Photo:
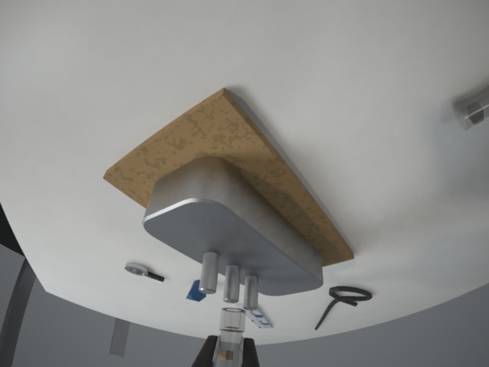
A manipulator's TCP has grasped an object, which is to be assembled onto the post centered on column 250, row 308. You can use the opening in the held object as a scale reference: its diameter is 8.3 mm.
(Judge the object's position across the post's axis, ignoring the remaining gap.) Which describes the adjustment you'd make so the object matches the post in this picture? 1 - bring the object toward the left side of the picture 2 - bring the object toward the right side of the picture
2
